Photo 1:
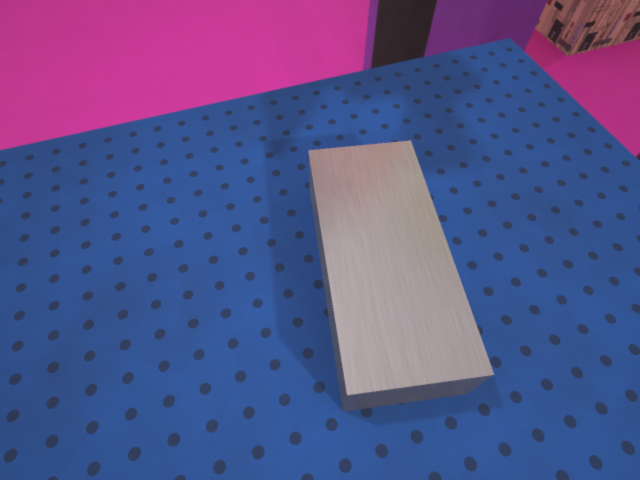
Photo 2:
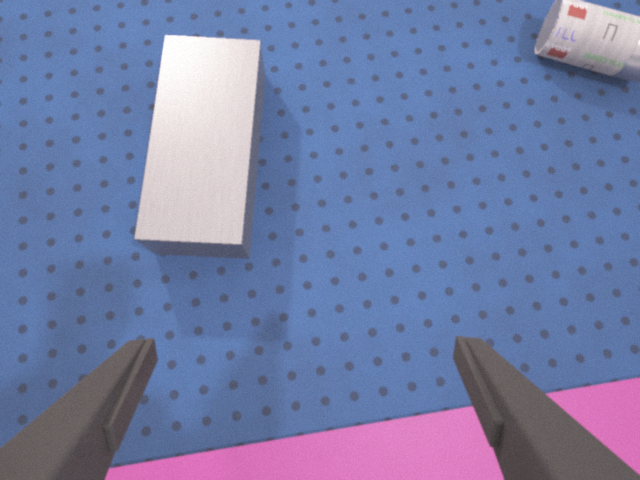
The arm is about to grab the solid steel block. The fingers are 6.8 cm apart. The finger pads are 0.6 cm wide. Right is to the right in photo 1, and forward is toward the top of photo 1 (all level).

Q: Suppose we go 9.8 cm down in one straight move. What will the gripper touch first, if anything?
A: Nothing
